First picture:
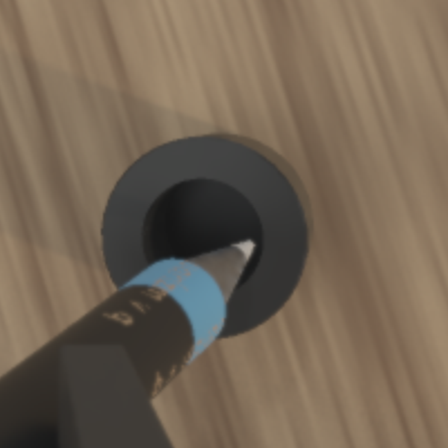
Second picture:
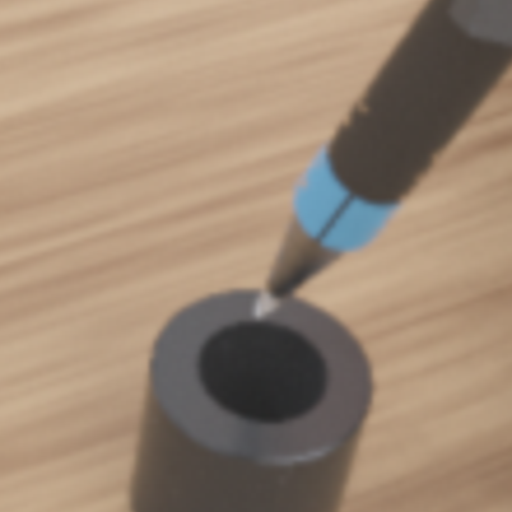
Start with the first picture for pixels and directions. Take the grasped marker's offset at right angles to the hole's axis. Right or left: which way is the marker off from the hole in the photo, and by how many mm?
Right, 7.1 mm
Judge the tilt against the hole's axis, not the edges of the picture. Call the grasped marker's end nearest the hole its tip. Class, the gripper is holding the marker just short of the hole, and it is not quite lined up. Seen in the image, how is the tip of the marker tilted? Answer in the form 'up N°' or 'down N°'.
up 10°
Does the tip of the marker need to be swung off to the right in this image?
No.
